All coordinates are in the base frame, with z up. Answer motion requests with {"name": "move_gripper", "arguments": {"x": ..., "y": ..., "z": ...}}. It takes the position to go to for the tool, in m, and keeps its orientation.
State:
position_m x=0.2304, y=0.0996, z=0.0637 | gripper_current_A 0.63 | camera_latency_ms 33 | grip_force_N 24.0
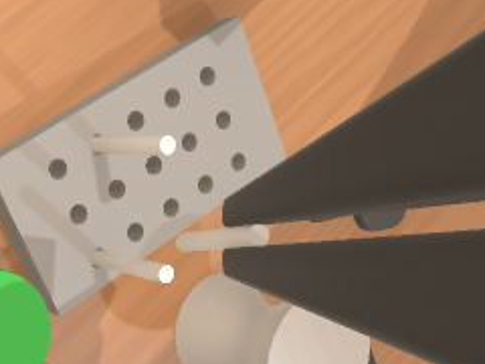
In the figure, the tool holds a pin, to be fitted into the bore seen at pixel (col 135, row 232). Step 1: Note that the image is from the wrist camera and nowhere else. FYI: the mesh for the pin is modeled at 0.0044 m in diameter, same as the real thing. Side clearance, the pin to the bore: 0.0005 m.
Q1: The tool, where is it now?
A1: x=0.2304, y=0.0996, z=0.0637

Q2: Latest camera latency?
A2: 33 ms

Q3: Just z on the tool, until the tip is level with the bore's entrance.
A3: {"name": "move_gripper", "arguments": {"x": 0.2304, "y": 0.0996, "z": 0.0345}}
